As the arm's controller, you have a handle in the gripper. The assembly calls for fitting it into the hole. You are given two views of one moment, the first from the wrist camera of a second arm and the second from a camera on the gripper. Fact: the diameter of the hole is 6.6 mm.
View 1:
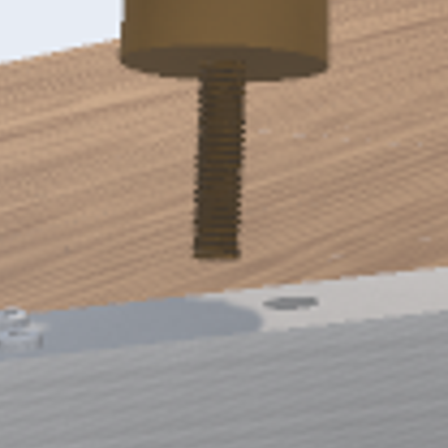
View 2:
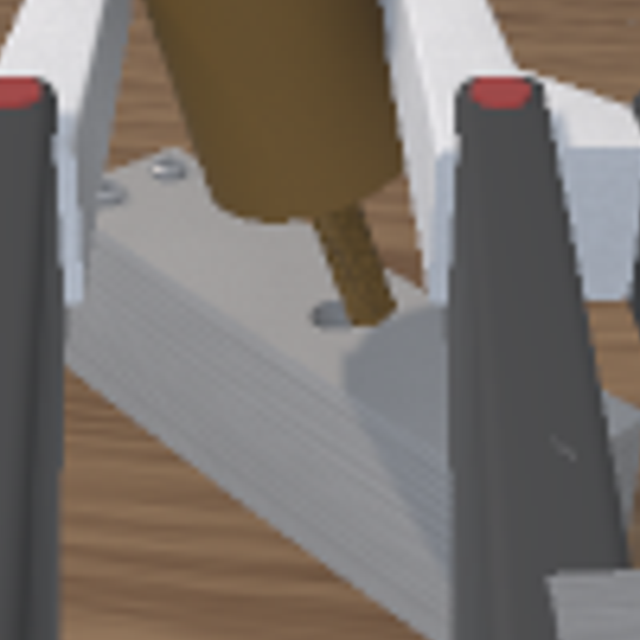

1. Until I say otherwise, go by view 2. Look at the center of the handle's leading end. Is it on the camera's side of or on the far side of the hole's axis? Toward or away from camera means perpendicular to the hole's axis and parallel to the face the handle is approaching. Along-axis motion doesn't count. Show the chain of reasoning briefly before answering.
View 2: lower end at (371, 312), hole at (336, 315)
View 1: lower end at (215, 258), hole at (291, 303)
Let g be the gap along the axis, d the offset away from view 2's camera, and s the offset to the right in view 2
s ≈ 4.2 mm
In view 2 it looks 0.5 mm out along the axis: 0.82 g + 0.57 d - 0.01 s = 0.5
In view 1 it looks -8.5 mm across the axis (right is positive): 0.86 d - 0.52 s = -8.5
Solving: g = 5.8 mm, d = -7.3 mm
Answer: Camera's side
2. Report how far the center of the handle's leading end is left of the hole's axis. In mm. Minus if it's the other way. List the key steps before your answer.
Lower end at (371, 312), hole at (336, 315)
Gap along the axis ≈ 5.8 mm
Pushed straight in, it lands at (370, 352)
Its miss has a component of 35.1 px right
Scale that way ≈ 8.35 px/mm
Offset = 35.1 / 8.35 = 4.2 mm
Answer: -4.2
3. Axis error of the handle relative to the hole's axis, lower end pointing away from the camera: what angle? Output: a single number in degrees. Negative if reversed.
4
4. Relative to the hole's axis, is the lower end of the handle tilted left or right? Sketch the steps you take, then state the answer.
Lower end at (371, 312)
30 mm back along its center line: (296, 100)
If it were straight, that would be at (380, 82)
The difference has a component of 83.1 px left
At about 9.3 px/mm, that's 83.1 / 9.3 = 8.9 mm
Its top leans asin(8.9 / 30) = 17° that way, so its lower end points right
Answer: Right
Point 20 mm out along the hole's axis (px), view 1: (281, 134)
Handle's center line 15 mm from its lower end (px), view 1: (220, 131)
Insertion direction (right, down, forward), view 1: [0.09, 0.97, 0.22]
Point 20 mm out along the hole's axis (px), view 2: (340, 174)
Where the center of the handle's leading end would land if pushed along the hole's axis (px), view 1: (218, 306)
